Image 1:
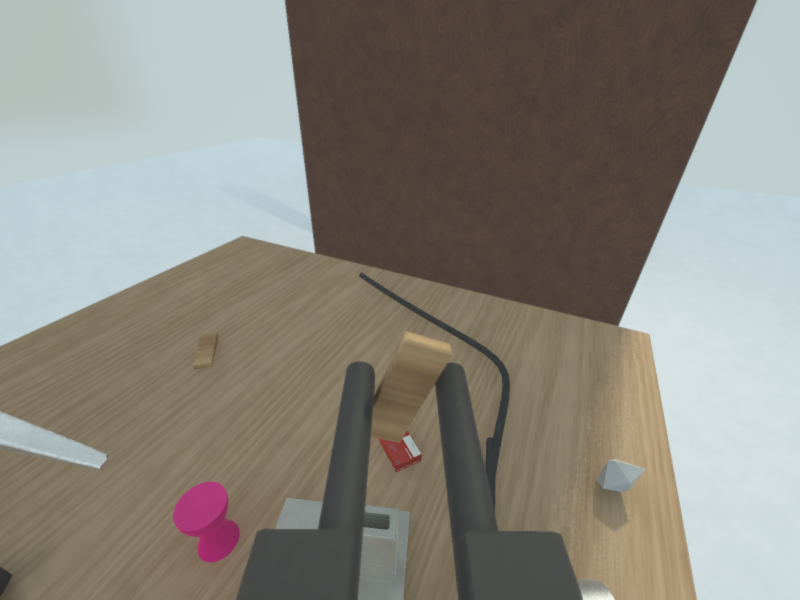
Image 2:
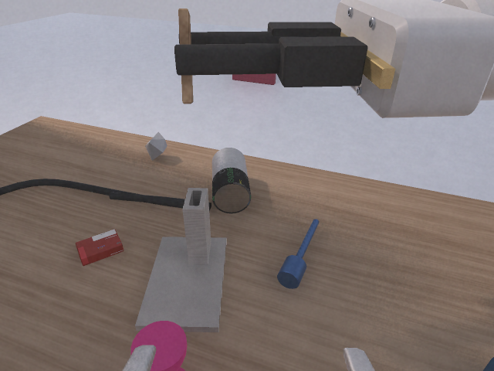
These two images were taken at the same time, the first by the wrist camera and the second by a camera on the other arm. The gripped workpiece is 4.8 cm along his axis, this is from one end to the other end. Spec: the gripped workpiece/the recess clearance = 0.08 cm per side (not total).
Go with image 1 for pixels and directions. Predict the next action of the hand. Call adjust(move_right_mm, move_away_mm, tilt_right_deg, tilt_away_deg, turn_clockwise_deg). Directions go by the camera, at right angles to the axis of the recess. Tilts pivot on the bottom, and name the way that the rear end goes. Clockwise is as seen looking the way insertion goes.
adjust(-4.6, 0.5, -19, 3, 6)
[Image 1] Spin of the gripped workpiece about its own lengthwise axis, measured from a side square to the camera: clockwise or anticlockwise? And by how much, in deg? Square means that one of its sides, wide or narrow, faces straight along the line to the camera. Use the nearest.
Anticlockwise, 21°
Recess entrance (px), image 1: [371, 520]
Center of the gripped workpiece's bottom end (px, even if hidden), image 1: [379, 433]
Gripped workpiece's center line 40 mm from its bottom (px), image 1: [419, 360]
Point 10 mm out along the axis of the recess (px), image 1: [371, 509]
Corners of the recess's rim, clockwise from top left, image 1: [355, 510], [390, 515], [389, 530], [352, 525]
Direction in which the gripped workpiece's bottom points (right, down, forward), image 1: [-0.34, 0.78, 0.52]
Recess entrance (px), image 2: [195, 197]
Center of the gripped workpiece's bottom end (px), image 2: [188, 103]
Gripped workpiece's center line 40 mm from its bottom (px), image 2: [185, 27]
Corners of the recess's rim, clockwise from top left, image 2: [192, 190], [202, 190], [199, 205], [188, 205]
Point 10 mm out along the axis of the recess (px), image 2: [194, 185]
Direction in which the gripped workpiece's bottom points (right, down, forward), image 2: [0.00, 0.97, 0.26]
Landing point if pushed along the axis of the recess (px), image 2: [195, 193]
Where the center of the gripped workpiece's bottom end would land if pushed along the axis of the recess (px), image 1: [381, 520]
